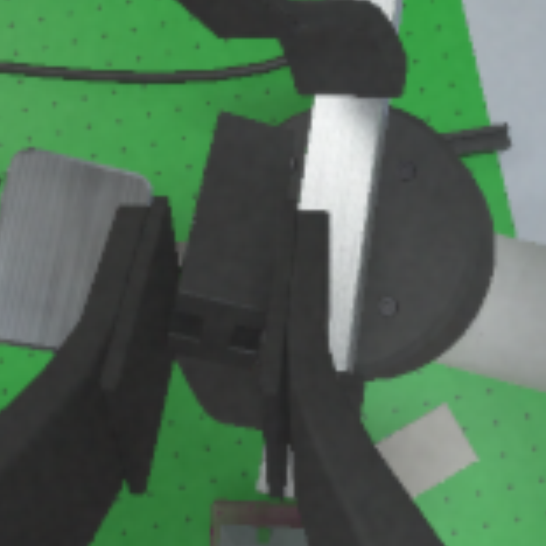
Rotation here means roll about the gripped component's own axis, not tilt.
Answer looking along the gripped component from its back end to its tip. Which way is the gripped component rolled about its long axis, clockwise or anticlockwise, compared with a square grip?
clockwise
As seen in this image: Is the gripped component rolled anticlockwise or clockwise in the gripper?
clockwise
